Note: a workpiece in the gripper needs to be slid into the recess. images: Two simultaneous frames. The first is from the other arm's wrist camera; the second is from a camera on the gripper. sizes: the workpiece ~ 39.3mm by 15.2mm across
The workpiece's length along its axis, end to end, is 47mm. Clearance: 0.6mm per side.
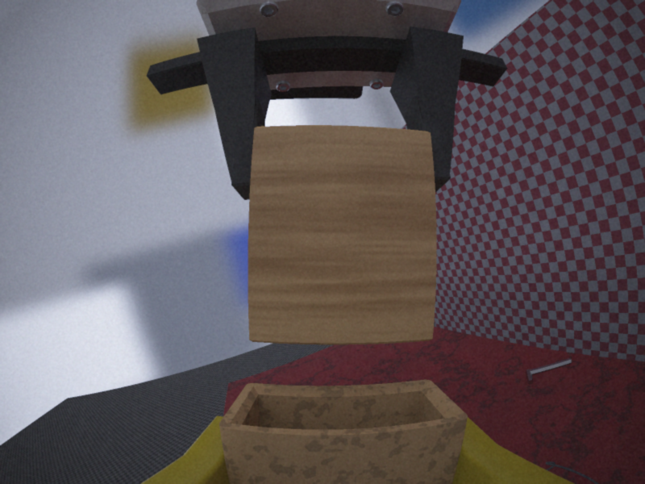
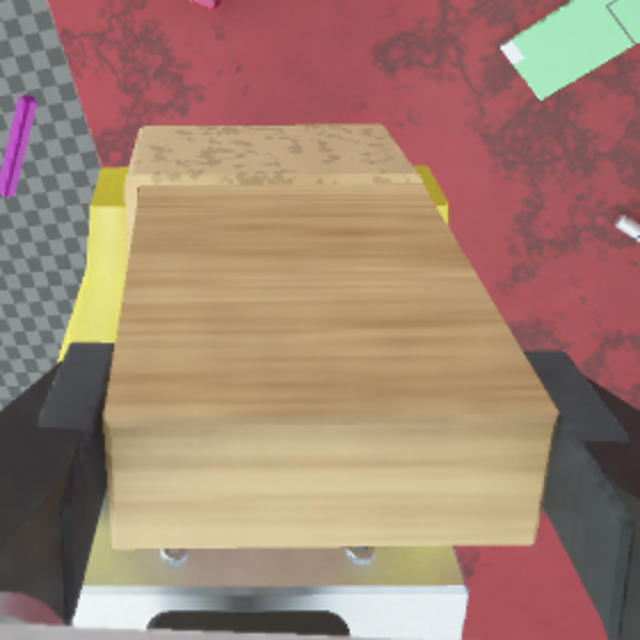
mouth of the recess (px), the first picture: (343, 406)
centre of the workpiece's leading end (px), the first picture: (340, 334)
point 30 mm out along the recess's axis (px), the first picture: (345, 267)
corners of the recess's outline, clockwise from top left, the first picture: (258, 388), (421, 385), (447, 413), (239, 420)
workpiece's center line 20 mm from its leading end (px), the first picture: (342, 249)
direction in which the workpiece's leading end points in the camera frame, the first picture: [-0.01, 1.00, -0.03]
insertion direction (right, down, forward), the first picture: [0.00, 0.99, -0.11]
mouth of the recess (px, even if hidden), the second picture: (272, 242)
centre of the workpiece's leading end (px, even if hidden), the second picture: (279, 230)
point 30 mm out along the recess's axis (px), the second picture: (290, 343)
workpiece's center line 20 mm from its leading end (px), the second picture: (294, 312)
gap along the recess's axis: 14.4 mm
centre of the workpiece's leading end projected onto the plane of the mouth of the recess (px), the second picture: (271, 193)
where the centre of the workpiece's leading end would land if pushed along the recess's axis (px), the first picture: (340, 390)
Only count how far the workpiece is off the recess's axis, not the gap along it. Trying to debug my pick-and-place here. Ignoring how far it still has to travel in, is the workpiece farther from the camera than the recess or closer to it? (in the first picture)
Farther
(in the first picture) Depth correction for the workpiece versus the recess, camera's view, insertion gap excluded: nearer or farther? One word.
nearer
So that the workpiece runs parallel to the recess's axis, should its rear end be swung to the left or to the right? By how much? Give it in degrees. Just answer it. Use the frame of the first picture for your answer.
left, 1 degree
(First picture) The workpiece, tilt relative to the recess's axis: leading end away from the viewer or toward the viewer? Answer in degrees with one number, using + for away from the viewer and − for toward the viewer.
4
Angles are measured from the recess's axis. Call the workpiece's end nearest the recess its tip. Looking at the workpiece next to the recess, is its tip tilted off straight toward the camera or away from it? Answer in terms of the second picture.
Its tip is tilted off toward the camera.
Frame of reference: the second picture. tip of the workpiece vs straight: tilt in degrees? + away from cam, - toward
-5°
